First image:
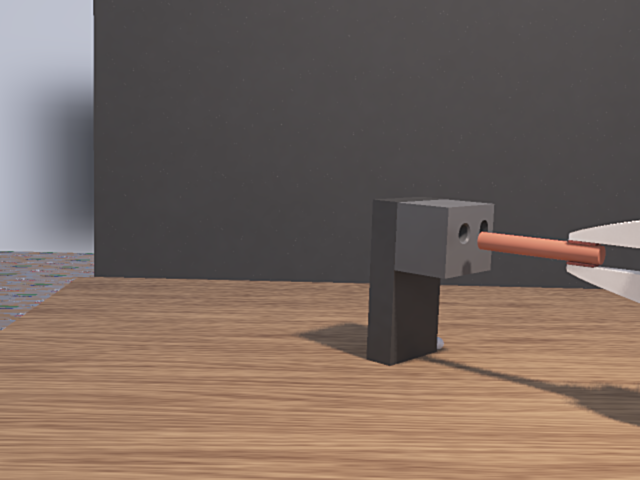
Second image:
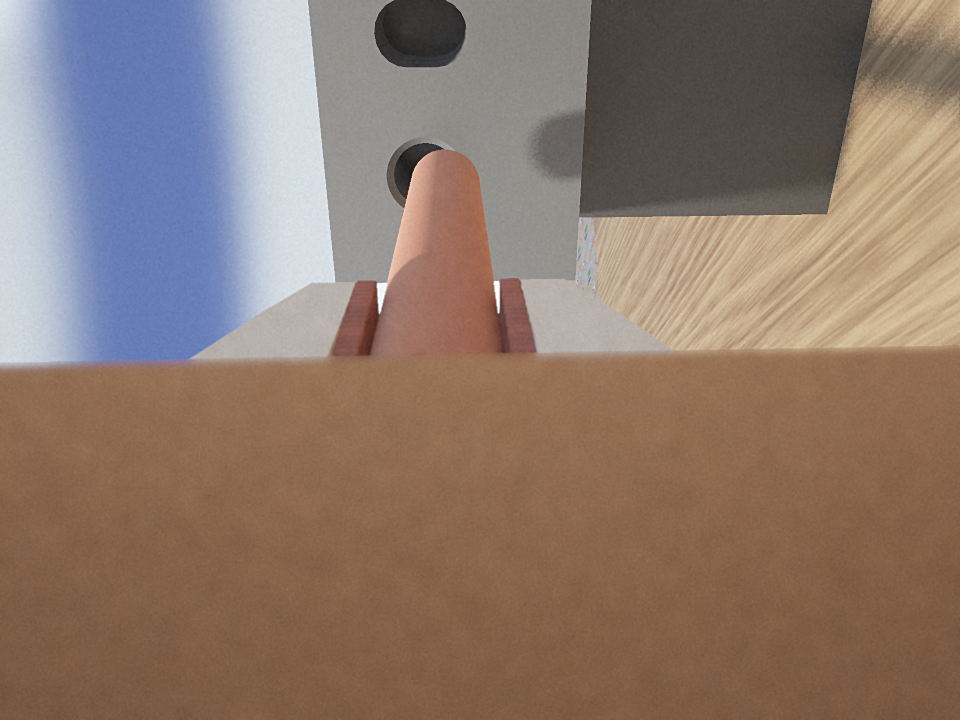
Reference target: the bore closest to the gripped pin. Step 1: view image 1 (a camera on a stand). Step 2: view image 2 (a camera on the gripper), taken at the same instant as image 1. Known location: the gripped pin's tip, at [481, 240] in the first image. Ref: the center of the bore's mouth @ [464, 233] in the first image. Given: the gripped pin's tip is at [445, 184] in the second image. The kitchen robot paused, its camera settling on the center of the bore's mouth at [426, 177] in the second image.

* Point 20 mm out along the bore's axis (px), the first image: [487, 236]
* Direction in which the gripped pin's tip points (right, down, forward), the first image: [-0.77, -0.11, 0.63]
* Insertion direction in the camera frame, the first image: [-0.74, -0.11, 0.67]
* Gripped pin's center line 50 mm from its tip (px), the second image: [442, 266]
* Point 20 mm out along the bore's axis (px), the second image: [422, 204]
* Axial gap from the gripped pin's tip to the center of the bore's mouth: 1.40 cm
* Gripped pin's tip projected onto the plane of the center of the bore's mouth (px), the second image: [446, 166]
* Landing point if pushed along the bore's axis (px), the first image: [465, 238]
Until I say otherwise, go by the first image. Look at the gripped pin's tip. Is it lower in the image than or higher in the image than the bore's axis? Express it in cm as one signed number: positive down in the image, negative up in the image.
0.39
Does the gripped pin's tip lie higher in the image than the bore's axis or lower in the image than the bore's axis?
Lower
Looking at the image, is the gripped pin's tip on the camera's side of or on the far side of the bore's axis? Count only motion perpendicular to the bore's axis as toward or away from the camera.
Far side
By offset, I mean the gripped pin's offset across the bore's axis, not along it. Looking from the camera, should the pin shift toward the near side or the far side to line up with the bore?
Near side
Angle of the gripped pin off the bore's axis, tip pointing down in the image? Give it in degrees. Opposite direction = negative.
0
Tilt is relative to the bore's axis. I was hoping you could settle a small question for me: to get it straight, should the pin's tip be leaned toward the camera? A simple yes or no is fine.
No
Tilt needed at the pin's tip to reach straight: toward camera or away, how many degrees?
Away, 3°
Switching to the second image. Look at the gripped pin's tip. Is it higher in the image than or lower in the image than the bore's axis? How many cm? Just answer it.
Higher, 0.22 cm
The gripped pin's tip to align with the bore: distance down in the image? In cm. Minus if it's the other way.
0.22
